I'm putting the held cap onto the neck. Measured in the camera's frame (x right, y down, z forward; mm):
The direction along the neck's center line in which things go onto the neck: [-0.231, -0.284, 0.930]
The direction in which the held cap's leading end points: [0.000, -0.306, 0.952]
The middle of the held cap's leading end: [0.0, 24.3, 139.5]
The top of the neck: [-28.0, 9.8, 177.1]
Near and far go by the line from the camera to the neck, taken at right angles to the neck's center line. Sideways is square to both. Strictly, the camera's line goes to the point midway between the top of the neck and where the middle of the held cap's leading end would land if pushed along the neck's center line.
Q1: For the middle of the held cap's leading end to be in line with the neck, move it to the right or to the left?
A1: left
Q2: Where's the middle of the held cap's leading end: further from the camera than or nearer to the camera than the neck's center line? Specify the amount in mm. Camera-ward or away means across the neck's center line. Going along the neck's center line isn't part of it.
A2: 8.3 mm further
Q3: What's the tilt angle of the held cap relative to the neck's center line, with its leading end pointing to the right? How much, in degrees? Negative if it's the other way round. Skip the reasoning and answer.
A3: 13
